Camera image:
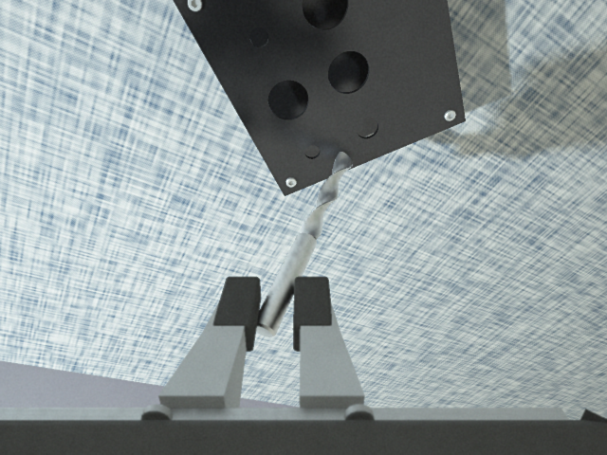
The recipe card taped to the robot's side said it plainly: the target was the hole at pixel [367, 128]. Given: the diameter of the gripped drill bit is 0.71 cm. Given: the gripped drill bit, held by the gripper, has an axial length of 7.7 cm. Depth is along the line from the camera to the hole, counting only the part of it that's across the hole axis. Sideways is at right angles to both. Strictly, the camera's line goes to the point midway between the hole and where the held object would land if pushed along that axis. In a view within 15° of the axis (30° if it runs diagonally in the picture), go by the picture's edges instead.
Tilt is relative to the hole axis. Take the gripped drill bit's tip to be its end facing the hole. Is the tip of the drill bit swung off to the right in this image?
Yes.
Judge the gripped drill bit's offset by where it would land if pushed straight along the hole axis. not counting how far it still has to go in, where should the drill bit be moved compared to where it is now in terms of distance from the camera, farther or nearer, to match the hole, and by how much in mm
nearer, 6.7 mm
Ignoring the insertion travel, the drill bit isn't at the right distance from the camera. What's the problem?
It's too far from the camera.
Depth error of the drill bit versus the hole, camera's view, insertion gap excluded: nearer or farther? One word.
farther
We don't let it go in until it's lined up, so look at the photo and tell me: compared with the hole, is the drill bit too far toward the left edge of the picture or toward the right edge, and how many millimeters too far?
Toward the left edge, 11.9 mm
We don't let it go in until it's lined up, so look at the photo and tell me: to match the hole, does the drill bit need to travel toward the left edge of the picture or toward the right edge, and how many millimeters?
Toward the right edge, 11.9 mm
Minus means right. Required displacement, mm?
-11.9 mm
